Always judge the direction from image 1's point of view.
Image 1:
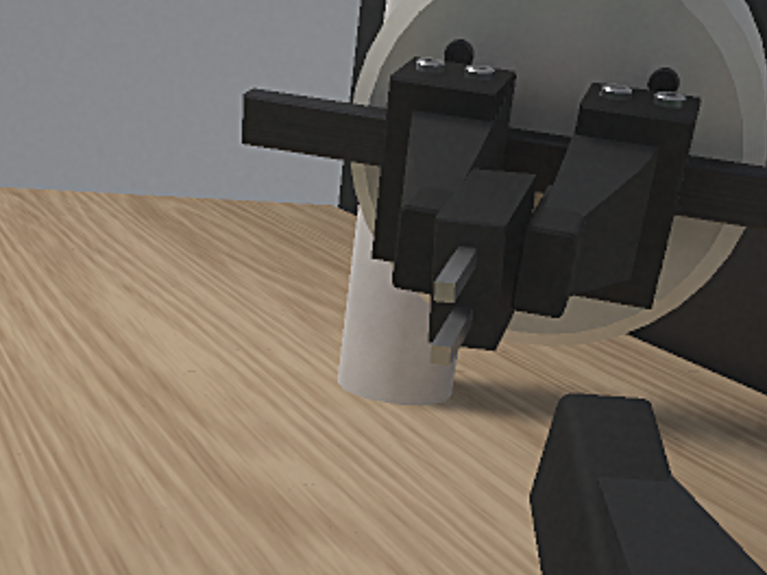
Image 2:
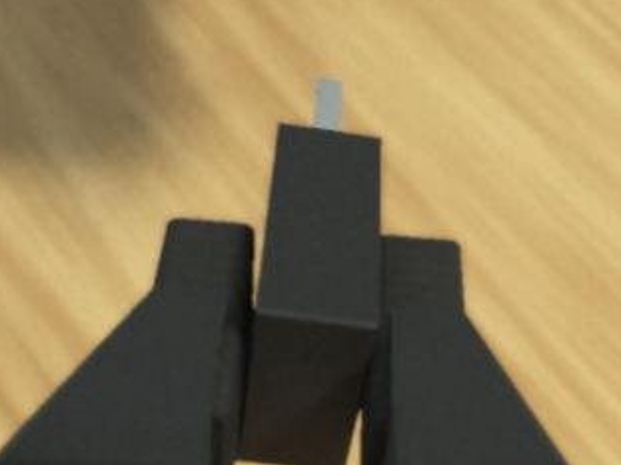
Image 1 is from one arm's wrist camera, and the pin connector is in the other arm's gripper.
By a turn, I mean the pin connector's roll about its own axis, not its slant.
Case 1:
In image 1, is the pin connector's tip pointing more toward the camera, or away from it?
toward

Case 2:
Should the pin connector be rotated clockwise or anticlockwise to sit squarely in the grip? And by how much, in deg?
clockwise, 4.1 deg

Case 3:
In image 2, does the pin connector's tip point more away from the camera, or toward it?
away
